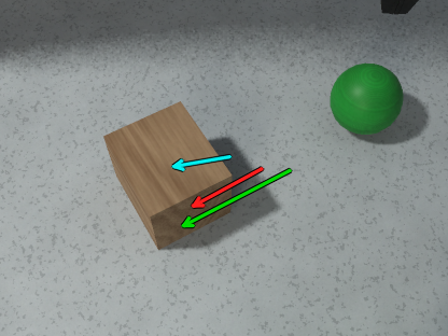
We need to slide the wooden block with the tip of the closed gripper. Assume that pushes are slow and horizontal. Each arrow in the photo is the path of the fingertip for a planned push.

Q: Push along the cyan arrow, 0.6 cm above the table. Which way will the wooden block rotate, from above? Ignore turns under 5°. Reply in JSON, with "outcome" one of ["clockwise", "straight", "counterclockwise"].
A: {"outcome": "counterclockwise"}
